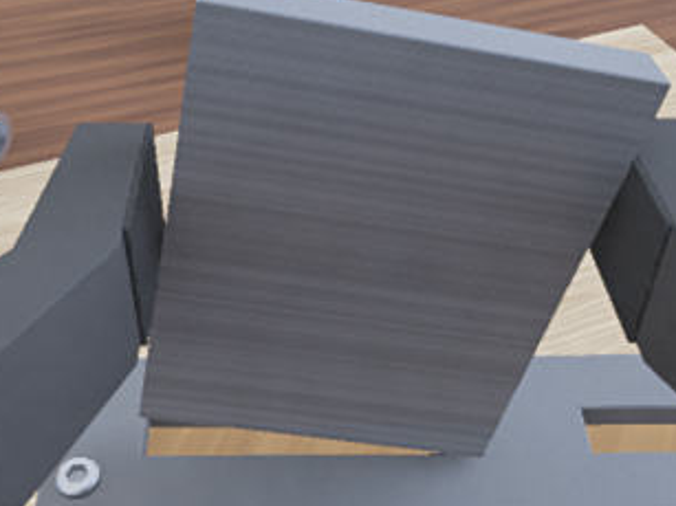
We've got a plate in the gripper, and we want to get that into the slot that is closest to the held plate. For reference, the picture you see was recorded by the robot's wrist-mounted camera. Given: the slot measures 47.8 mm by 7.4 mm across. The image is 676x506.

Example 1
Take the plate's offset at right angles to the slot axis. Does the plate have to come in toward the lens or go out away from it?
out
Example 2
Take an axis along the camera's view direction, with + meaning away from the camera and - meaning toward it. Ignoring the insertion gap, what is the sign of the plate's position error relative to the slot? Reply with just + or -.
-
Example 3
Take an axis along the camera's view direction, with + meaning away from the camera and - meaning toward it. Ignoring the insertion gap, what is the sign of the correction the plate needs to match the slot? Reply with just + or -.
+
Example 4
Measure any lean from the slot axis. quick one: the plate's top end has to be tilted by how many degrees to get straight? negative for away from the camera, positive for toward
+7°
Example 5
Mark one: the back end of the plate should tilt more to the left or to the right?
left
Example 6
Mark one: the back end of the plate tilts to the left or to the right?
right
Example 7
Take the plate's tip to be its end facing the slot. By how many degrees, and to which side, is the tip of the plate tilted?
11° to the left
